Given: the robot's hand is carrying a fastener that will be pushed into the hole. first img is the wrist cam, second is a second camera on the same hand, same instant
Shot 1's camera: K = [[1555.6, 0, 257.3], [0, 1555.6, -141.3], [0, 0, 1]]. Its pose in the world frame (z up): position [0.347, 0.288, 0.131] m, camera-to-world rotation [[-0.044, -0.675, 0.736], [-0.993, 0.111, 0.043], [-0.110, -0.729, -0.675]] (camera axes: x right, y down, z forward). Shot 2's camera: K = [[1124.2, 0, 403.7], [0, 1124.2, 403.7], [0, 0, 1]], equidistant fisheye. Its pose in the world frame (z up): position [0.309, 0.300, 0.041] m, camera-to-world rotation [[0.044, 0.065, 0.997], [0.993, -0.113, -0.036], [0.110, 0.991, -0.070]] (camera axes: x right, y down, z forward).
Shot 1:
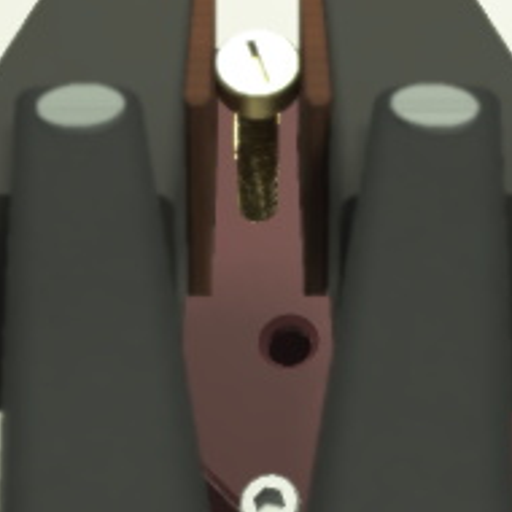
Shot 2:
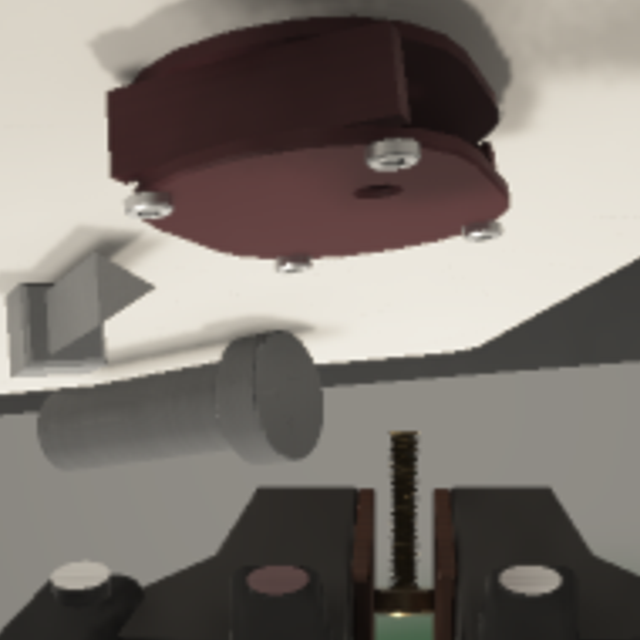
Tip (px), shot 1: (257, 205)
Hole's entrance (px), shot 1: (288, 341)
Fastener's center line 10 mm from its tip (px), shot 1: (257, 124)
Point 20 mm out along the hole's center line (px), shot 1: (262, 204)
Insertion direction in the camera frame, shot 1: [0.11, 0.73, 0.68]
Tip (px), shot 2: (404, 431)
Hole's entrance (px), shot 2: (377, 191)
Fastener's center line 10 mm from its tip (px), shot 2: (404, 538)
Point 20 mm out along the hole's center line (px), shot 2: (400, 392)
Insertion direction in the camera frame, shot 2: [-0.11, -0.99, 0.07]
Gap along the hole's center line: 23.9 mm
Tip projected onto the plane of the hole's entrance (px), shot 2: (376, 184)
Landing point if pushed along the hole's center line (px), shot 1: (289, 372)
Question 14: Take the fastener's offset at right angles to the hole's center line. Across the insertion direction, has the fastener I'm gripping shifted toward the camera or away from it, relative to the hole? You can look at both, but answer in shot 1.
It has shifted toward the camera.
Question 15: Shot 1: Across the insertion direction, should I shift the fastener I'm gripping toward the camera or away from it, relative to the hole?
I should shift it away from the camera.
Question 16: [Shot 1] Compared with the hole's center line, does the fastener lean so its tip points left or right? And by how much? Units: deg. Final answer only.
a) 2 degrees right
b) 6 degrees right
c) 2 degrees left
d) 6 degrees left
d
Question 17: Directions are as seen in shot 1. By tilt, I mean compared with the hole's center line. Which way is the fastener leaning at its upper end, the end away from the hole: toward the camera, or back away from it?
Toward the camera
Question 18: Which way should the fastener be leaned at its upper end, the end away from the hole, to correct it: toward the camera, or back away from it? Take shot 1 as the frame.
Back away from it
